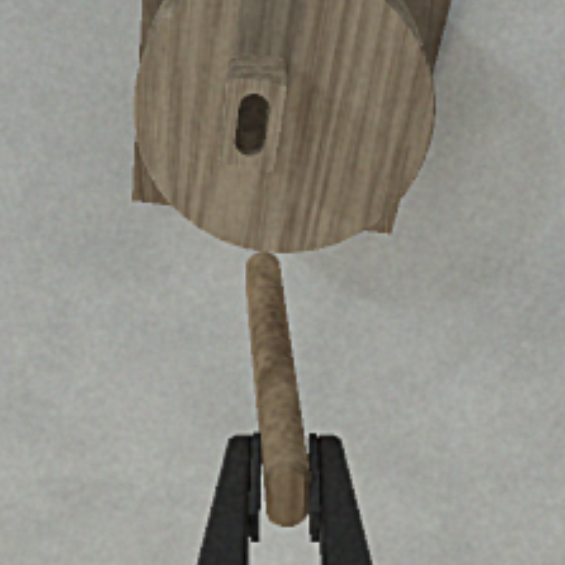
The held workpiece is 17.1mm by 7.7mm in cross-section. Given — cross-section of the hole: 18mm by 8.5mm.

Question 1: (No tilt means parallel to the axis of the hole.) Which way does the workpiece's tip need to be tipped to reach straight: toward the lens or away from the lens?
Away from the lens, by 1.8°.
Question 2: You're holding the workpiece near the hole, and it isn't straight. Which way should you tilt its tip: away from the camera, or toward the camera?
away
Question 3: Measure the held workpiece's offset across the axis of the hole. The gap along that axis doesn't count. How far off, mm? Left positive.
-3 mm
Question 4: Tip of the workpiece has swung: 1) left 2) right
1
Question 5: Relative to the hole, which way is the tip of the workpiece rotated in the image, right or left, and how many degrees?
Left, 4.1 degrees
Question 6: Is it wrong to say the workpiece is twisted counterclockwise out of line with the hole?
No
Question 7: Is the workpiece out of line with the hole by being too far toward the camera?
No
